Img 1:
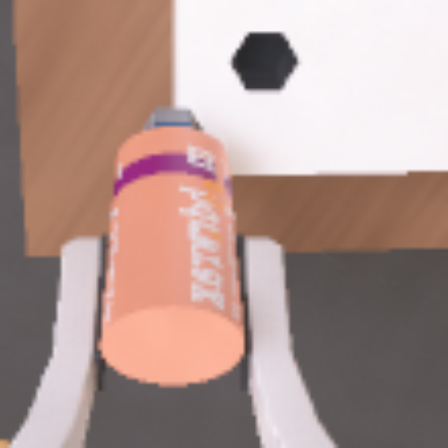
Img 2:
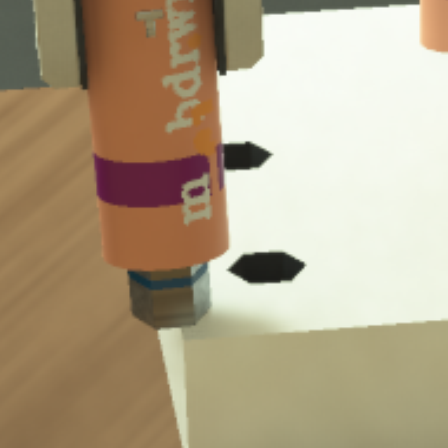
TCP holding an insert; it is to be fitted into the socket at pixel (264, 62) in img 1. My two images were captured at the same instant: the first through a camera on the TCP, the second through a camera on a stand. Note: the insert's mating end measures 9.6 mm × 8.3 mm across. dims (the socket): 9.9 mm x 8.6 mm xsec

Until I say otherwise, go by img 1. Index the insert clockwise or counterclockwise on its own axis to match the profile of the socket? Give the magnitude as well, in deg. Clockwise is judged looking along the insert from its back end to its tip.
0 degrees
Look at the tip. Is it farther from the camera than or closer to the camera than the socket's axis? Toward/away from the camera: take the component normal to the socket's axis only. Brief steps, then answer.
Img 1: tip at x=172, y=134, socket at x=264, y=62
Img 2: tip at x=172, y=312, socket at x=267, y=267
Let g be the gap along the axis, d the offset away from img 1's camera, and s the offset to the right in img 1
s ≈ -14.4 mm
In img 1 it looks 6.2 mm out along the axis: 0.38 g + 0.92 d + 0.1 s = 6.2
In img 2 it looks -5.1 mm out along the axis: 0.89 g - 0.43 d + 0.13 s = -5.1
Solving: g = 0.3 mm, d = 8.2 mm
So: Farther
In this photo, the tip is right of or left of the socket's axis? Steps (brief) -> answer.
Tip at x=172, y=134, socket at x=264, y=62
Gap along the axis ≈ 0.3 mm
Pushed straight in, it lands at x=172, y=133
Its miss has a component of 103.3 px left
Scale that way ≈ 7.18 px/mm
Offset = 103.3 / 7.18 = 14.4 mm
So: Left
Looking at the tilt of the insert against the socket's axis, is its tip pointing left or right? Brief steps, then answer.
Tip at x=172, y=134
50 mm back along its center line: x=172, y=332
If it were straight, that would be at x=189, y=332
The difference has a component of 16.7 px left
At about 9.49 px/mm, that's 16.7 / 9.49 = 1.8 mm
Its back end leans asin(1.8 / 50) = 2° that way, so its tip points right
So: Right
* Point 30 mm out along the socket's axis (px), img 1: x=291, y=156
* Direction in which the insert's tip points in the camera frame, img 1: [0.00, -0.39, 0.92]
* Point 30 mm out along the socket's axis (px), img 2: x=260, y=39
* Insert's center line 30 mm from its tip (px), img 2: x=152, y=80
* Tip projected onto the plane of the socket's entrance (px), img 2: x=172, y=314
